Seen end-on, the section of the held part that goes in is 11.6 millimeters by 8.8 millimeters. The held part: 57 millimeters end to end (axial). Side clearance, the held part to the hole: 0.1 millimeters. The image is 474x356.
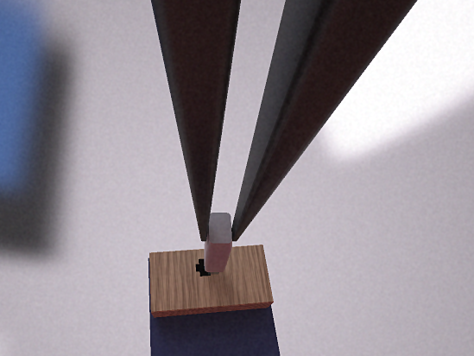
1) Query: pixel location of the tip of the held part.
(212, 265)

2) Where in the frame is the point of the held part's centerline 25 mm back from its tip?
(215, 251)

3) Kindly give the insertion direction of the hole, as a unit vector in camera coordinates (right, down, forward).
[-0.04, 0.39, 0.92]

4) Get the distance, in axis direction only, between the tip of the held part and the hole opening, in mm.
3

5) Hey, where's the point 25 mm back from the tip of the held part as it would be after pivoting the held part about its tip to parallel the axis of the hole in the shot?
(216, 250)

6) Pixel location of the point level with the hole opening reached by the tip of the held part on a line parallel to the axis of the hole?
(212, 267)

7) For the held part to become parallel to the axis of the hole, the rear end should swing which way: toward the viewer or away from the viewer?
Away

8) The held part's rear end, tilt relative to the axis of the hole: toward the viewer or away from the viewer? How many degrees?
1.7 degrees toward

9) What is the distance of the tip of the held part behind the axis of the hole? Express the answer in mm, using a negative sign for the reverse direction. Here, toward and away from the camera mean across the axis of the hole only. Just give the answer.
1

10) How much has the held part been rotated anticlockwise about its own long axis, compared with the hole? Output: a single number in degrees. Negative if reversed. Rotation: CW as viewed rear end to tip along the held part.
-4.7

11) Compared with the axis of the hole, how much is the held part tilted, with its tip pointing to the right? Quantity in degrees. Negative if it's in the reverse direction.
0.3
